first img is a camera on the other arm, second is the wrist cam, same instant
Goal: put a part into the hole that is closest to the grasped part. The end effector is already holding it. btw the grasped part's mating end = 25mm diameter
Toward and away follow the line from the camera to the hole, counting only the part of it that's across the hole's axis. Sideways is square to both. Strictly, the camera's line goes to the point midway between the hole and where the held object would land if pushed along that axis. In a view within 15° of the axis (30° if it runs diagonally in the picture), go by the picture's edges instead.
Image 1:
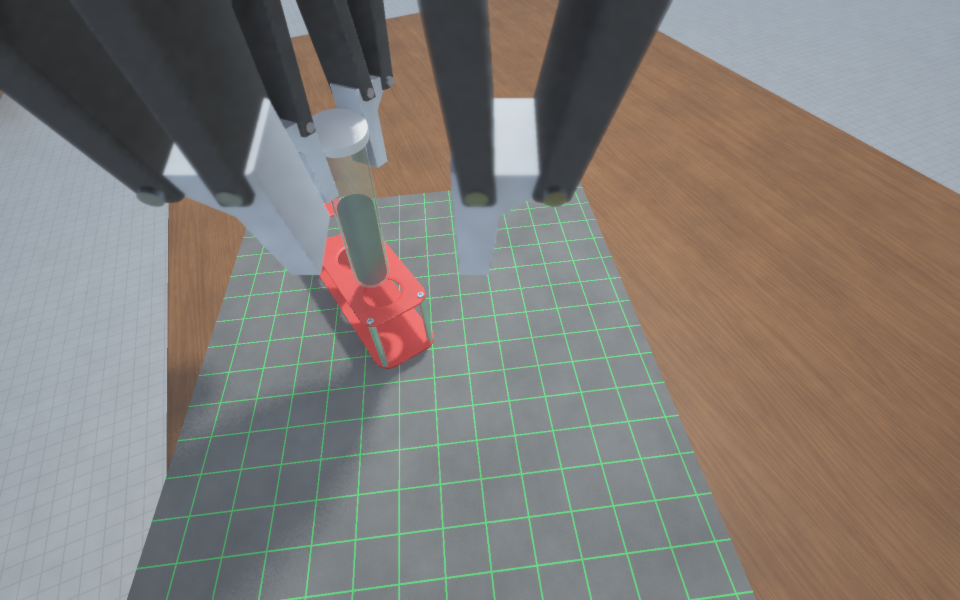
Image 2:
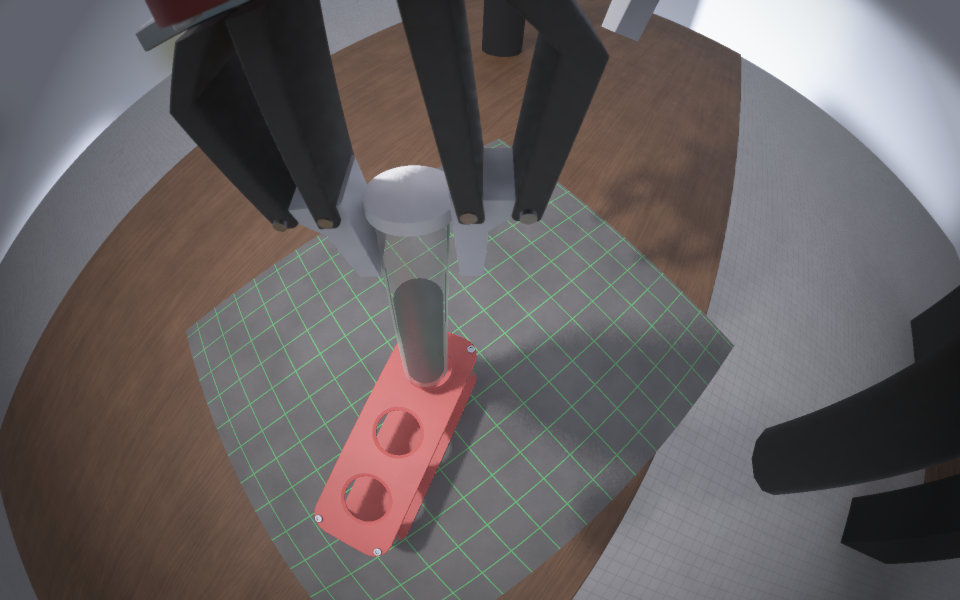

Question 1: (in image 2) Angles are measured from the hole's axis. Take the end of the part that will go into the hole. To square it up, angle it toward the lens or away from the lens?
Away from the lens
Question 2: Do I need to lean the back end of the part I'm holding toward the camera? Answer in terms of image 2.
Yes.
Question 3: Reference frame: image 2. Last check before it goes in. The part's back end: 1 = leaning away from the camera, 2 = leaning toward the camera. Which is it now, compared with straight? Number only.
1
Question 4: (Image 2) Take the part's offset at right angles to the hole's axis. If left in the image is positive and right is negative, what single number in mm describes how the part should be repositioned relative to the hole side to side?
-2.6 mm
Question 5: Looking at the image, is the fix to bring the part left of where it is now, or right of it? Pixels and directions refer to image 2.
The fix is to bring it right.
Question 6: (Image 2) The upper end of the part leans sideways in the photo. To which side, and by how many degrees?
Right, 7°
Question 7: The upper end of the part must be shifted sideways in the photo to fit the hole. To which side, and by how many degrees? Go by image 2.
Left, 7°
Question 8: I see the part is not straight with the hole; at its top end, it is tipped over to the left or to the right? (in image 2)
It is tipped to the right.
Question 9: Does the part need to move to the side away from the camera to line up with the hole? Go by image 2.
Yes
